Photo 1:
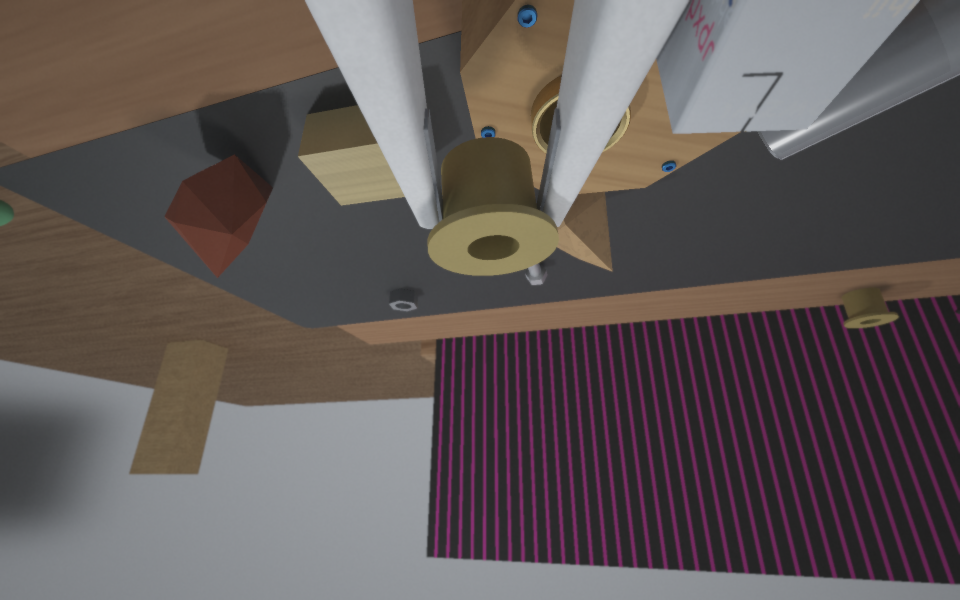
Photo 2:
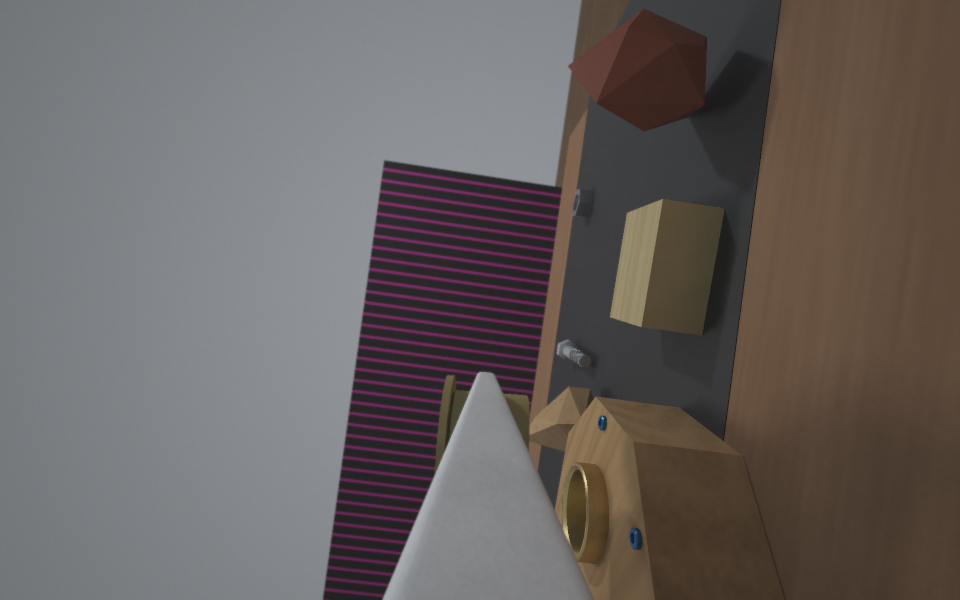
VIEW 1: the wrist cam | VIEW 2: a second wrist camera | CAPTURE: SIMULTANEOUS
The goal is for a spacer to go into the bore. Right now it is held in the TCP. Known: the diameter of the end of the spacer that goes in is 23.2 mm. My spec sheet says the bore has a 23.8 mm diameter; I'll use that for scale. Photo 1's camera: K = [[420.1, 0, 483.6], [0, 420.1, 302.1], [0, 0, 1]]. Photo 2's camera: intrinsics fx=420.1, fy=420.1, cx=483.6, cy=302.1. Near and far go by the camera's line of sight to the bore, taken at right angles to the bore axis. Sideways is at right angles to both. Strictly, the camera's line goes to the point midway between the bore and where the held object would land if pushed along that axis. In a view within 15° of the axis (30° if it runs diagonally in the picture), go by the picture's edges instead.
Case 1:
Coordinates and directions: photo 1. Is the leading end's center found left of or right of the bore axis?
Left
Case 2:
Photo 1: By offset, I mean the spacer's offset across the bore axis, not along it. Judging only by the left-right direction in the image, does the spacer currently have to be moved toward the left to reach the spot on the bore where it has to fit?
No
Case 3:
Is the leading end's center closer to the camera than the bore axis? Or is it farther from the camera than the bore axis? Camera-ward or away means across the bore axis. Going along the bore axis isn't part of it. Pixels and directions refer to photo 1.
Closer
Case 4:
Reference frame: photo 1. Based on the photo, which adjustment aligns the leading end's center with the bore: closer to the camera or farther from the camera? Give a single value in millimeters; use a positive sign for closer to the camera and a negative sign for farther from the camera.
-11.2
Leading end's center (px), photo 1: (485, 169)
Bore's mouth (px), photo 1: (580, 127)
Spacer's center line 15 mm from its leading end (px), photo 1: (490, 219)
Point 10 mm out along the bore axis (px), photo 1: (583, 154)
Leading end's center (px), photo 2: (524, 437)
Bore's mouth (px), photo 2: (573, 509)
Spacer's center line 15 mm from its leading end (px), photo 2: (471, 433)
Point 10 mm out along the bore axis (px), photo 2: (542, 505)
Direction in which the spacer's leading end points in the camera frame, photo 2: [1.00, 0.07, -0.01]
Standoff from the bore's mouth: 21.2 mm
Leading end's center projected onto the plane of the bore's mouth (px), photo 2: (598, 446)
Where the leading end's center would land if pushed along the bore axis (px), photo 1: (485, 108)
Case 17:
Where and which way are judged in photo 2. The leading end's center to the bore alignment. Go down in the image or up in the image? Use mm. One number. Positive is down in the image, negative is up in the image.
+18.1
